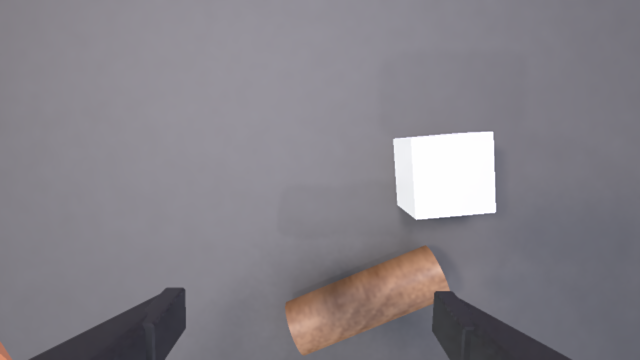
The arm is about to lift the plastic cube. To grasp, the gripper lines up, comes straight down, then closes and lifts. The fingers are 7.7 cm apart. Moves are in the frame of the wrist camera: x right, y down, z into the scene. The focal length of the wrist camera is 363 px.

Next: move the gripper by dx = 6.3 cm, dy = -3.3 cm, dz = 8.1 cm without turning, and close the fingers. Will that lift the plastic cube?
Yes

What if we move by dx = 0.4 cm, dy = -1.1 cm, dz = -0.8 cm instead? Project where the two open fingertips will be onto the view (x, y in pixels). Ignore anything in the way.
(190, 278) and (454, 282)
